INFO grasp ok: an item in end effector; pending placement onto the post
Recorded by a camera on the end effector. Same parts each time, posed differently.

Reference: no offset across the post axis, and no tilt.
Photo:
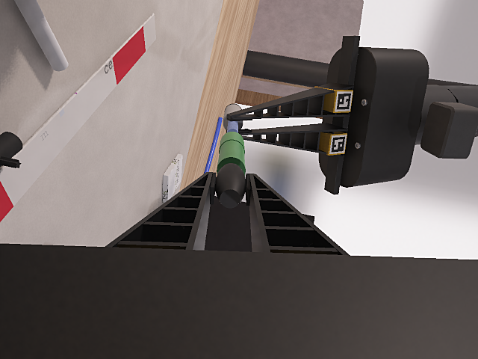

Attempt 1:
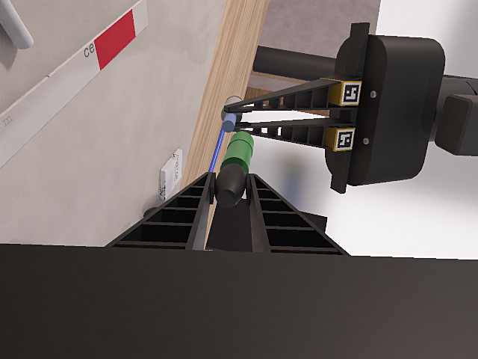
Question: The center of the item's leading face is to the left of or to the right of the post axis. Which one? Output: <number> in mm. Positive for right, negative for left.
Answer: 8.7
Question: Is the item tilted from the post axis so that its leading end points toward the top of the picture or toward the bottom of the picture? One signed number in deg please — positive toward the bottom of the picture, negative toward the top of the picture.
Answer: 0
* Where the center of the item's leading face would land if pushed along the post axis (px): (242, 139)
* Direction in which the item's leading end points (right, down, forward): [0.08, -0.34, 0.94]
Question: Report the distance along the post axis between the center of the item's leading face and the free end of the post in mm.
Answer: Unclear from nearly end-on: probably 0 to 19 mm. A look from the side would help.

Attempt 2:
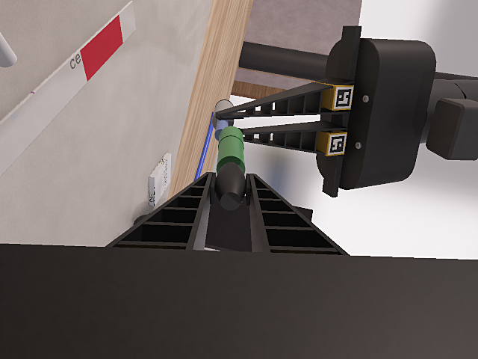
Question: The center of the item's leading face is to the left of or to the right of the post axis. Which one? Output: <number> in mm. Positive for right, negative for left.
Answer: 6.0
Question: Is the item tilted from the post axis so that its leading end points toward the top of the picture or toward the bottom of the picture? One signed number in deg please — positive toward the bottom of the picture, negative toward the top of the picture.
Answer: -2
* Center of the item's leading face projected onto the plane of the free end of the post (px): (231, 137)
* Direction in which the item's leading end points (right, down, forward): [-0.01, -0.39, 0.92]
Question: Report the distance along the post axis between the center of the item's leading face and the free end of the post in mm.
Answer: Unclear from nearly end-on: probably 0 to 11 mm. A look from the side would help.

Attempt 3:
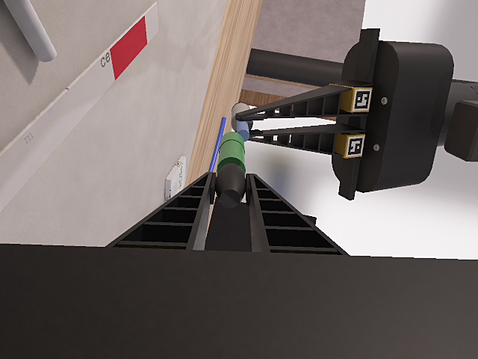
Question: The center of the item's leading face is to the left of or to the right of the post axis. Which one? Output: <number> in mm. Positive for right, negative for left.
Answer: -6.4
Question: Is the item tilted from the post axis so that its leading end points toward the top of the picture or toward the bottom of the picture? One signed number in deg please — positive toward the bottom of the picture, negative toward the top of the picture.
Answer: 0
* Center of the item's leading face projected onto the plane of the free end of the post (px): (232, 142)
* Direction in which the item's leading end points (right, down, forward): [-0.01, -0.34, 0.94]
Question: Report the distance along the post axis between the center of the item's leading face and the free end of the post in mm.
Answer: Unclear from nearly end-on: probably 0 to 11 mm. A look from the side would help.

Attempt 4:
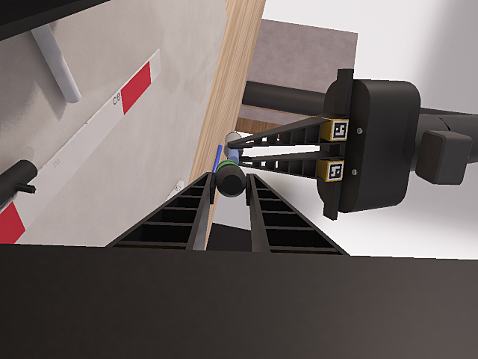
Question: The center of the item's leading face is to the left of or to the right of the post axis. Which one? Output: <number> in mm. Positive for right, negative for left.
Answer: -3.2
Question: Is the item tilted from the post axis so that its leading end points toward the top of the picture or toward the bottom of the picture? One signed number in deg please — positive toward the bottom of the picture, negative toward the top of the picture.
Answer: 11
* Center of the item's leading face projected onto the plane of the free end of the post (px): (228, 160)
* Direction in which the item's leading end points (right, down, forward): [-0.05, -0.09, 1.00]
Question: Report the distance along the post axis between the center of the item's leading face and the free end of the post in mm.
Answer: Unclear from nearly end-on: probably 14 to 39 mm. A look from the side would help.

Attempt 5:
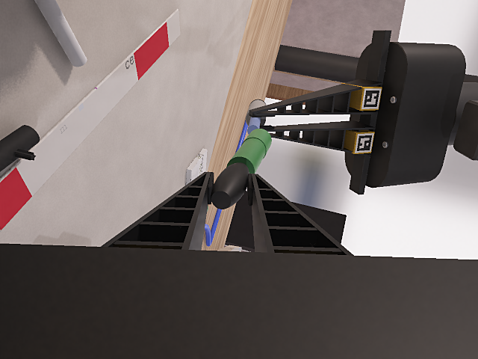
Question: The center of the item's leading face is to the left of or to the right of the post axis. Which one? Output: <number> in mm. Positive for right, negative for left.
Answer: 5.1
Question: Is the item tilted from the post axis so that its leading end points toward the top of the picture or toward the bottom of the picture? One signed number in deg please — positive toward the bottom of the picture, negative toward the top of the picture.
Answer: -1
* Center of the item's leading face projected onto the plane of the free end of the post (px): (261, 131)
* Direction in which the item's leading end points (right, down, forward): [0.22, -0.36, 0.90]
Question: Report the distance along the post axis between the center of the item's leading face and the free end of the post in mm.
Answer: Unclear from nearly end-on: probably 10 to 34 mm. A look from the side would help.

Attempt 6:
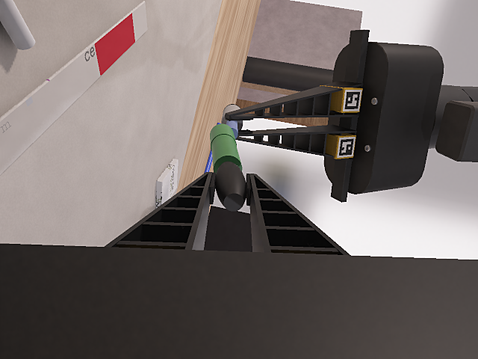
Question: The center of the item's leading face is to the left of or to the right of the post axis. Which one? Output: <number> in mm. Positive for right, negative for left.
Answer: -5.6
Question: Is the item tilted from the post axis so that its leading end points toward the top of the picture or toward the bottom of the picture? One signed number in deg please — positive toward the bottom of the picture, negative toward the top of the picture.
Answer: -6
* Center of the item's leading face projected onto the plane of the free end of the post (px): (221, 135)
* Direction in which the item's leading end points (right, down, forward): [-0.09, -0.41, 0.91]
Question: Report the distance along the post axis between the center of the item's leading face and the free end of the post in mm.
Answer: Unclear from nearly end-on: probably 0 to 11 mm. A look from the side would help.

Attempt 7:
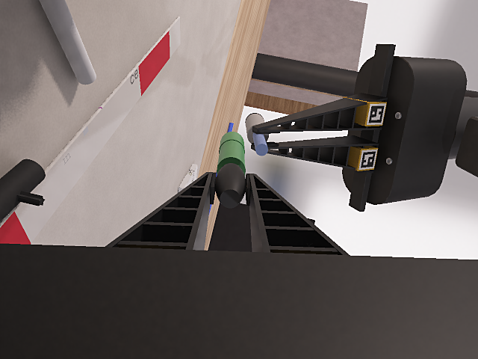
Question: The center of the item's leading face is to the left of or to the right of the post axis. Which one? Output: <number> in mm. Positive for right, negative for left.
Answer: -17.6
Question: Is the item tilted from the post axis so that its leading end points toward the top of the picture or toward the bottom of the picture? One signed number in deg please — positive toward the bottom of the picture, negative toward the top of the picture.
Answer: 0
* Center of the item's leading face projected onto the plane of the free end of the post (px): (232, 142)
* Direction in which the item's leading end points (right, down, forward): [-0.01, -0.34, 0.94]
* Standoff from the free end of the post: 1.0 mm
